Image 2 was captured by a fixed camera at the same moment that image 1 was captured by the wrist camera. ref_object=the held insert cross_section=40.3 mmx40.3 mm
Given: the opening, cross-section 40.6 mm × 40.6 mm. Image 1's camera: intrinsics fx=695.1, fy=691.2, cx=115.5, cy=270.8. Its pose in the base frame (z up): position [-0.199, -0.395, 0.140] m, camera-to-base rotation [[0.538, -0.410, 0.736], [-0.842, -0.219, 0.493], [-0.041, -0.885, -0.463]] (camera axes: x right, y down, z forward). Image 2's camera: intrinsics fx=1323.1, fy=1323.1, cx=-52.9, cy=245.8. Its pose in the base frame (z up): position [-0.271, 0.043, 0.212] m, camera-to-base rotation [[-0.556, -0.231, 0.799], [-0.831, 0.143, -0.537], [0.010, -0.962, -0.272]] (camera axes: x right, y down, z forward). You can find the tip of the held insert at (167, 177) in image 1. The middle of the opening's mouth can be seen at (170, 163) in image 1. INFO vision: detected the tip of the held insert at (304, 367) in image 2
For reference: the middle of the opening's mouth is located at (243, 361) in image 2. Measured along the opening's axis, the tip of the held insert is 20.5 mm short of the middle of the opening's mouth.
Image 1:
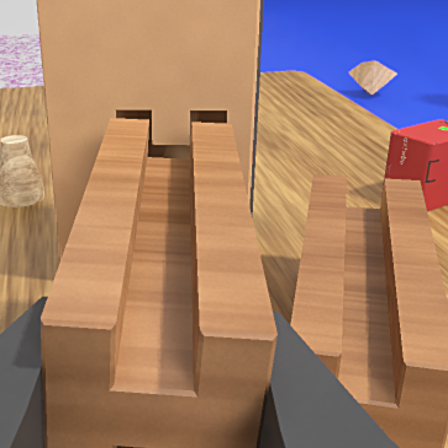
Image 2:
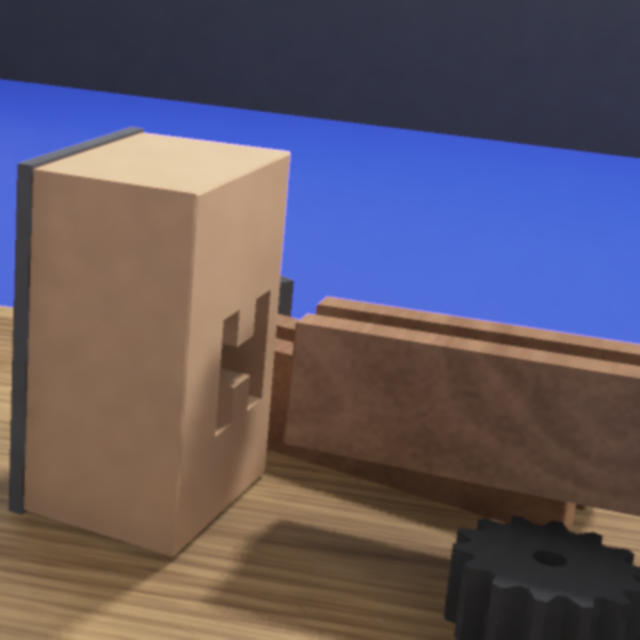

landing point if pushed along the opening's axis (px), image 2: (245, 354)
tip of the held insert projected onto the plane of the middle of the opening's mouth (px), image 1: (174, 158)

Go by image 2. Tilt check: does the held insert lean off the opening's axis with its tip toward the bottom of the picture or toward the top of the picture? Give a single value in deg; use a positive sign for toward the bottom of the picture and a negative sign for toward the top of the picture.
2

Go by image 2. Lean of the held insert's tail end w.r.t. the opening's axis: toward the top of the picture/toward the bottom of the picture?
up
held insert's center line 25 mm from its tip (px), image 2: (382, 381)

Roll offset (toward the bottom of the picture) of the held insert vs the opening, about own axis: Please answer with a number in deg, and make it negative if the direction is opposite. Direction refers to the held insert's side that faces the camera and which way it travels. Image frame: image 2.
-4

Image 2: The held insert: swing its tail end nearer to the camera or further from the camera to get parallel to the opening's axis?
nearer

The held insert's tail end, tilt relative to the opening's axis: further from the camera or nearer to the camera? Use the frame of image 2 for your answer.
further

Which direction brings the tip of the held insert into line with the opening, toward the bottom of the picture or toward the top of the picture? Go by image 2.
down
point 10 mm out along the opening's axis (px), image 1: (167, 172)

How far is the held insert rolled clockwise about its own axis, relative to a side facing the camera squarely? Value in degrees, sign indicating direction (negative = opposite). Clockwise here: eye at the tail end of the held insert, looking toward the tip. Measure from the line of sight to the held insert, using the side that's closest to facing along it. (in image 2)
-17
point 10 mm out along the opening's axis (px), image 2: (272, 367)
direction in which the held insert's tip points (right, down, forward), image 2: [-0.88, -0.14, 0.46]
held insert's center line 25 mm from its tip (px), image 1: (165, 204)
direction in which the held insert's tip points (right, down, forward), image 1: [0.09, -0.46, 0.88]

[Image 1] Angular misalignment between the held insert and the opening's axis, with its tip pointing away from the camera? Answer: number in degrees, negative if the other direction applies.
2

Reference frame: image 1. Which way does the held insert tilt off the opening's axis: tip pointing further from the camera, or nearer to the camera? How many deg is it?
2° further
